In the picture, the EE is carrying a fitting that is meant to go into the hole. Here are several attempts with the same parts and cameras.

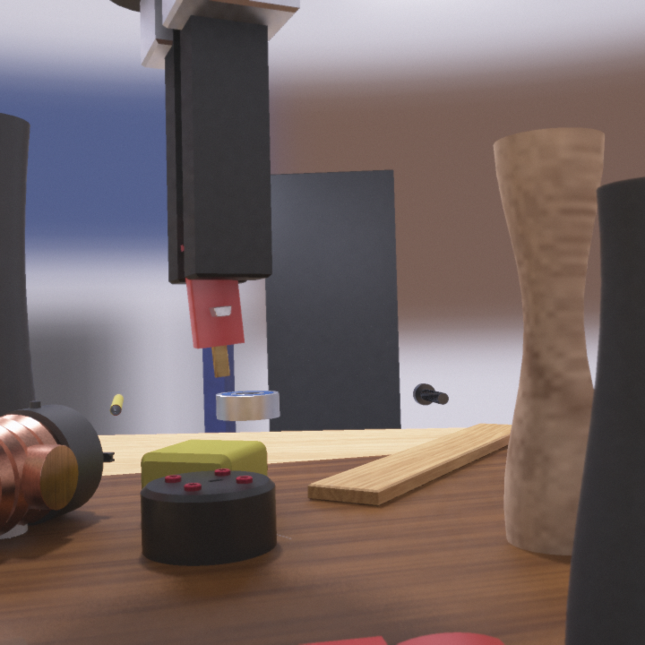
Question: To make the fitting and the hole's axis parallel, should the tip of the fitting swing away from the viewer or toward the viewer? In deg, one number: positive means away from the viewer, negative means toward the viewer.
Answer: -3
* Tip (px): (222, 376)
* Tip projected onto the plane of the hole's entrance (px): (225, 478)
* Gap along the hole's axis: 27.8 mm

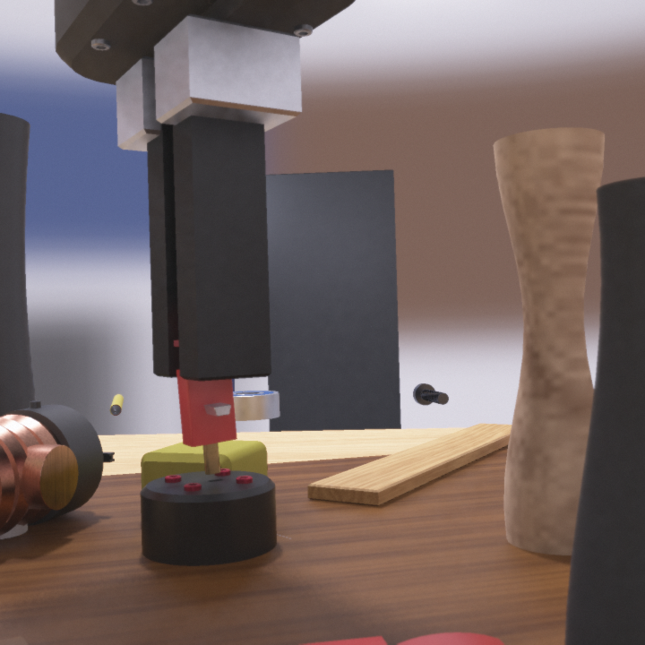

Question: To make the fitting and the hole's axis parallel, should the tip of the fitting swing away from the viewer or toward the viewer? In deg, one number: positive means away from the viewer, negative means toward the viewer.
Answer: -2
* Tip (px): (213, 473)
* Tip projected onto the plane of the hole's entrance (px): (213, 481)
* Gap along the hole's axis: 2.3 mm

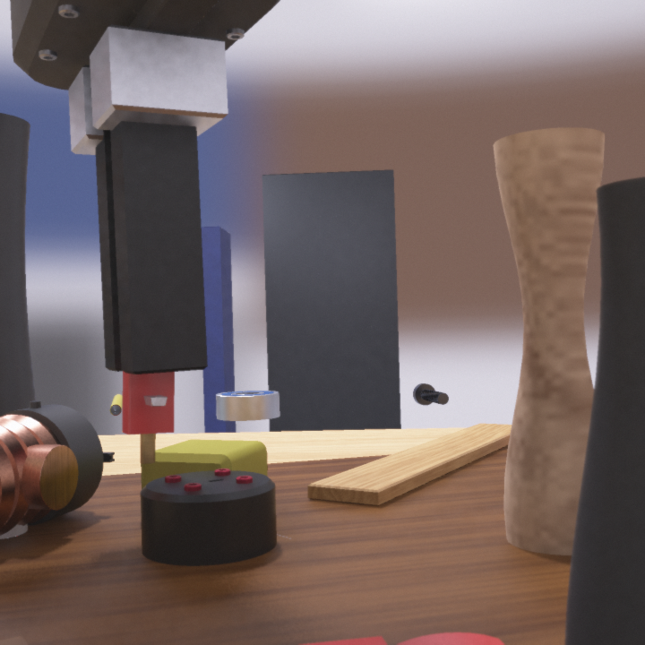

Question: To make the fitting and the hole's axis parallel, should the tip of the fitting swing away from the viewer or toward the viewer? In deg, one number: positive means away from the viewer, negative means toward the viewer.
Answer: 1
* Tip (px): (147, 463)
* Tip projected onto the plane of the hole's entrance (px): (148, 477)
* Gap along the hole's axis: 4.1 mm

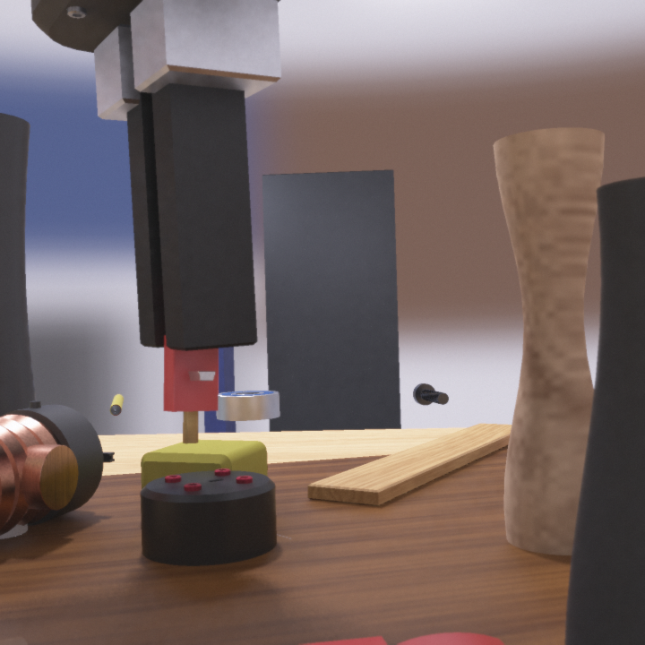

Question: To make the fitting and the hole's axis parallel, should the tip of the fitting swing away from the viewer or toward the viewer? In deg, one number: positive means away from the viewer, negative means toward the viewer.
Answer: 3
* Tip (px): (190, 443)
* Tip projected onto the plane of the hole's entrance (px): (191, 483)
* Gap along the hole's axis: 10.7 mm
